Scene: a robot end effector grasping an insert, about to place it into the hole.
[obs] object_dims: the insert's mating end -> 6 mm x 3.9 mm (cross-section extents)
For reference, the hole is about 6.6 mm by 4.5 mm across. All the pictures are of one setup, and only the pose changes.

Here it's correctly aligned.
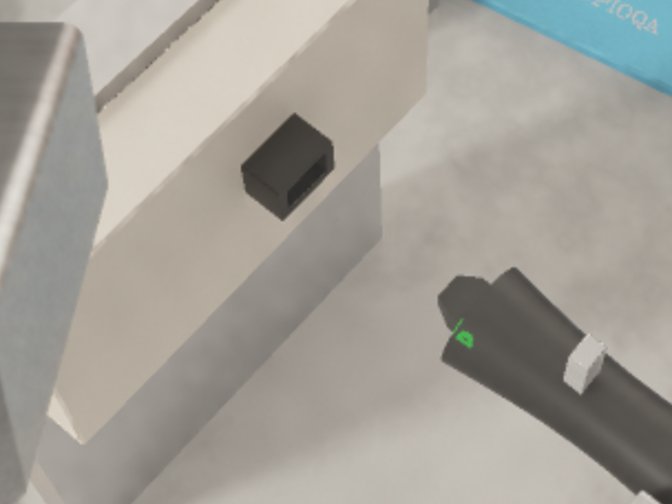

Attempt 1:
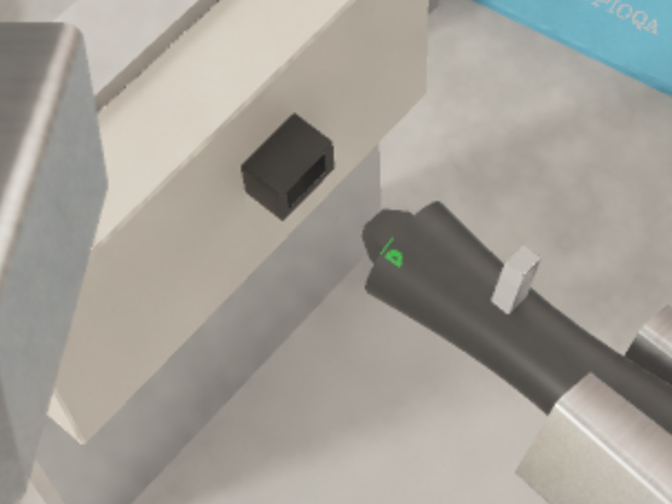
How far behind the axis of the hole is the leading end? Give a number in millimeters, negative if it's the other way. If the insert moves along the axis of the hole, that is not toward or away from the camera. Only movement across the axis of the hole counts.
-2

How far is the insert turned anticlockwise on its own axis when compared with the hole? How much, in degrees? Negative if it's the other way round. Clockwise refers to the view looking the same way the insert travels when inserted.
-15

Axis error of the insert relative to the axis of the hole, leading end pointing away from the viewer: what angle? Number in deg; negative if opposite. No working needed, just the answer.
0

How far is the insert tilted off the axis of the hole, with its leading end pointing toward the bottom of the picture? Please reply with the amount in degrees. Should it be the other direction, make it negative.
0

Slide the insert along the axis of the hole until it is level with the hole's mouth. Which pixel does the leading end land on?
(306, 171)

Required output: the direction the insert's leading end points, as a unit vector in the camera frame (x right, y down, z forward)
[-0.77, -0.58, 0.27]

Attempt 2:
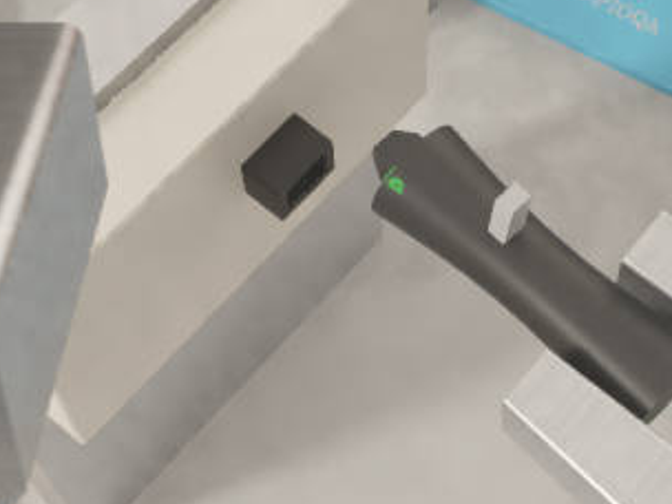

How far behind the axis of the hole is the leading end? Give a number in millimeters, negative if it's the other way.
0

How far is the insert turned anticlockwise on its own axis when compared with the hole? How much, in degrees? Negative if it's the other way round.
-3

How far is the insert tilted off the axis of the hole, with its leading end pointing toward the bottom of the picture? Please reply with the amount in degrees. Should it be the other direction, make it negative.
-4

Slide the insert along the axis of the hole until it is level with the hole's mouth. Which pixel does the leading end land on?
(353, 120)

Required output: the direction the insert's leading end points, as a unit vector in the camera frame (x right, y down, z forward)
[-0.73, -0.63, 0.27]

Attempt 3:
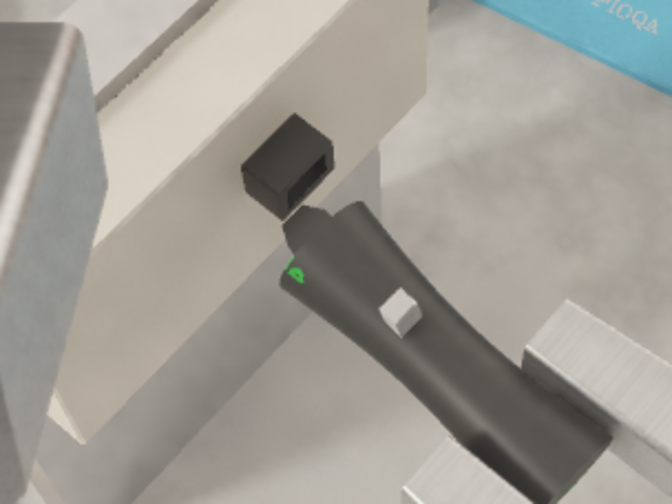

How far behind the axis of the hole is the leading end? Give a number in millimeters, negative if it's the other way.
-1

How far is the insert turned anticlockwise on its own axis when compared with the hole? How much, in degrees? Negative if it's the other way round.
12

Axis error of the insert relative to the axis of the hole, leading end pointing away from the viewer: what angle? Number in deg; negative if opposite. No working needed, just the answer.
-2

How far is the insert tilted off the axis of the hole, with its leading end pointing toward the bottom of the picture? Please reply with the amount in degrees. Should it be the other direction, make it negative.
-6

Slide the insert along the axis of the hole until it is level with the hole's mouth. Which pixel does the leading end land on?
(281, 207)

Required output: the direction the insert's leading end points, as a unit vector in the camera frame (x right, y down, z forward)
[-0.72, -0.66, 0.24]

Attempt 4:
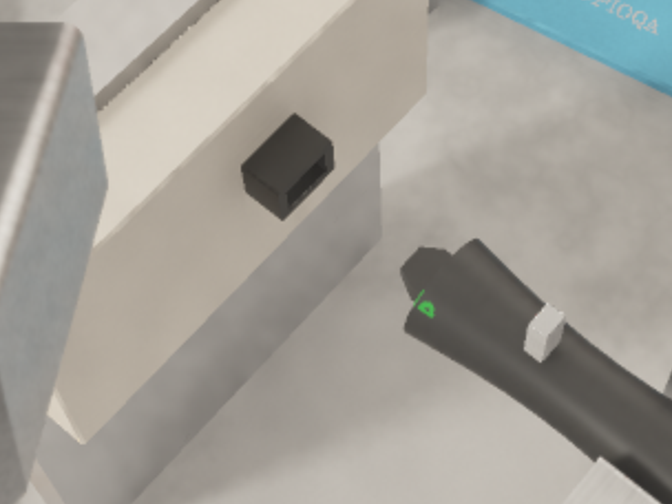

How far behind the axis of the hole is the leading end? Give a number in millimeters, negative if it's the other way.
0

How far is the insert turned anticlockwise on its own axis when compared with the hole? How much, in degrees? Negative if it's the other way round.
0

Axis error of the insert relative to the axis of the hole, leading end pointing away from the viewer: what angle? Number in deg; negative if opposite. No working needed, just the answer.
0

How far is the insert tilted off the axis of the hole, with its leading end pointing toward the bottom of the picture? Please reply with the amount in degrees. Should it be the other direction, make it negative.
0

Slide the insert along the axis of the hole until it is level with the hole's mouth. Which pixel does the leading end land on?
(306, 181)

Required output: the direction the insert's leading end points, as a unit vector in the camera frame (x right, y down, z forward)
[-0.77, -0.57, 0.27]

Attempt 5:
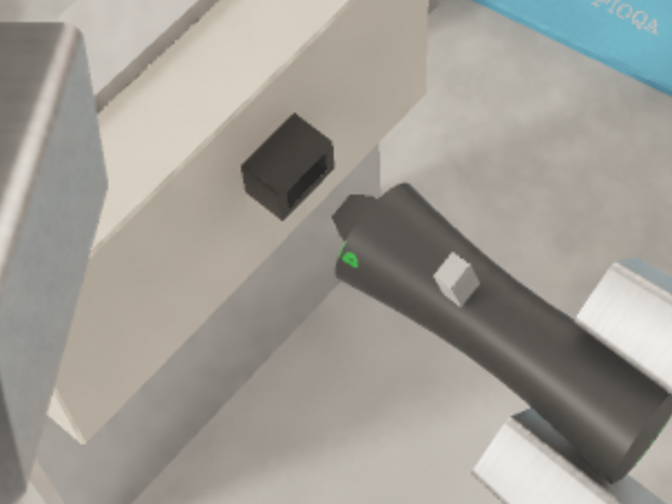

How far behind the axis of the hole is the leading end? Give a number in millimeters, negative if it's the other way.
0

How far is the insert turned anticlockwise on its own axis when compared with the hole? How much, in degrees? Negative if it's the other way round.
12

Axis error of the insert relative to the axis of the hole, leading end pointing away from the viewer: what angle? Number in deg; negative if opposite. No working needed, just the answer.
3

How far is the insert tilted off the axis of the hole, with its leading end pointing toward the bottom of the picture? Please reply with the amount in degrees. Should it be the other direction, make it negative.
1

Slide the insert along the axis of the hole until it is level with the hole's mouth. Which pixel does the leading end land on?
(307, 181)

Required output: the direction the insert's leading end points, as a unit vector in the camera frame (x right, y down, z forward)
[-0.77, -0.54, 0.33]
